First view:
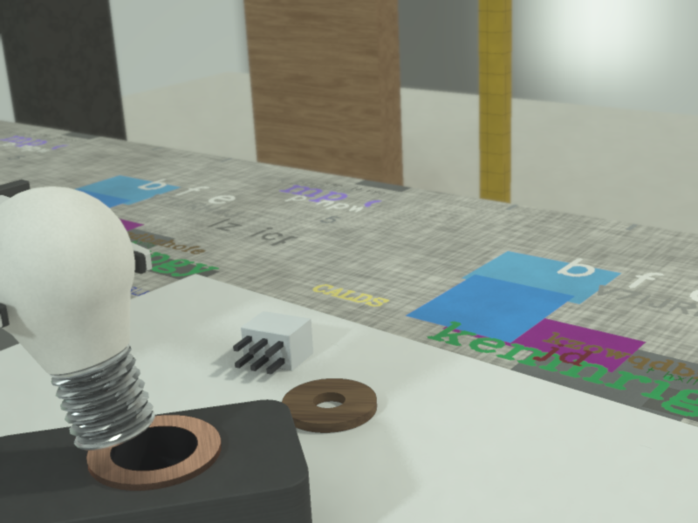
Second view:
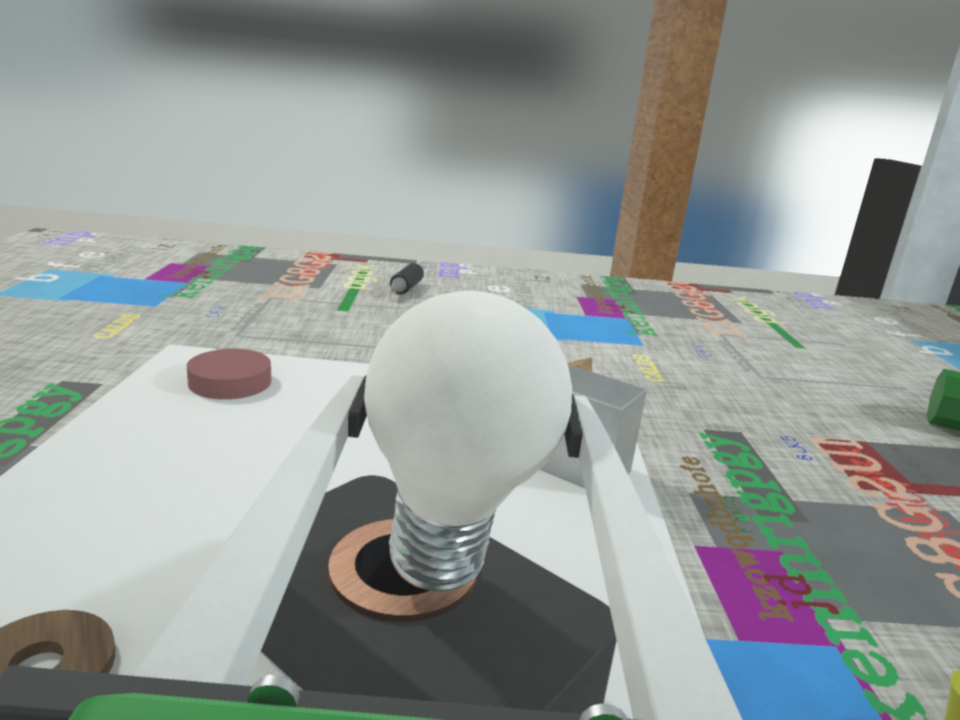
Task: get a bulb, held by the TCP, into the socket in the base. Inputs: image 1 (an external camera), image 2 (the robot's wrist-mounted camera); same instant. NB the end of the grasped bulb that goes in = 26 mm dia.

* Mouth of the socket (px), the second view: (403, 562)
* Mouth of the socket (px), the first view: (154, 447)
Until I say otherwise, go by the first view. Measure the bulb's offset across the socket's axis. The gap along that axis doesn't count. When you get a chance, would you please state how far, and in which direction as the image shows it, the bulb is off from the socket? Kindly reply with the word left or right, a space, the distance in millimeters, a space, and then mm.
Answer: left 11 mm
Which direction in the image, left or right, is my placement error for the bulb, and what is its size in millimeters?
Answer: Left, 11 mm
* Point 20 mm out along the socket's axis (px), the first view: (146, 390)
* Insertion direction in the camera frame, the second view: [-0.09, 0.92, 0.37]
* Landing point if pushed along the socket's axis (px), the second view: (434, 578)
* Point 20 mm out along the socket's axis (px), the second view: (407, 501)
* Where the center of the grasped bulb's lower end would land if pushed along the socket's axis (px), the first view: (119, 454)
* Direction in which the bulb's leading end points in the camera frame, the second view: [-0.17, 0.81, 0.56]
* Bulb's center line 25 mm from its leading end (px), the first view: (88, 357)
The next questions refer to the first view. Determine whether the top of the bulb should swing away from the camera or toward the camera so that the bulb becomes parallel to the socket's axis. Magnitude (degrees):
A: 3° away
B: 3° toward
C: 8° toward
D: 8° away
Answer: C
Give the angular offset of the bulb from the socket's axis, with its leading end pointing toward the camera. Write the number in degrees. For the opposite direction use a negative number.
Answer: +8
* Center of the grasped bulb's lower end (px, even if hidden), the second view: (436, 553)
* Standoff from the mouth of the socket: 8 mm
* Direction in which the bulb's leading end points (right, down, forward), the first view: [0.27, 0.93, 0.26]
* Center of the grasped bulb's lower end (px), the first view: (116, 430)
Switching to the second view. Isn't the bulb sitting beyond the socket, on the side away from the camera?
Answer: No
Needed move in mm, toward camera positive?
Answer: -6 mm
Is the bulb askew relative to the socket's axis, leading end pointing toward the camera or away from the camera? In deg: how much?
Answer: 13° away
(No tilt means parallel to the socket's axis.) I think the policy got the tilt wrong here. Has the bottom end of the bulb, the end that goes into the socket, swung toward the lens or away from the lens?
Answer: away
